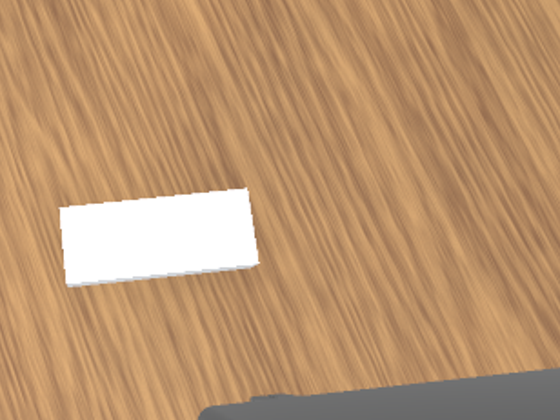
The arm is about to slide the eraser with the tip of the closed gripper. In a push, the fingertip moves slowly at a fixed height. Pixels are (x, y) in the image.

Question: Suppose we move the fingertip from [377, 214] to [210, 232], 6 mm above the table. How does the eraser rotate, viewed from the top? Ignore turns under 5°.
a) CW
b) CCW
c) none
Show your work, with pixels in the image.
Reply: In the image, it goes mostly left.
The center of mass is at [156, 238].
The push's line passes through the center of mass.
Pushing left, through the center of mass, slides it with almost no turn.
Answer: c
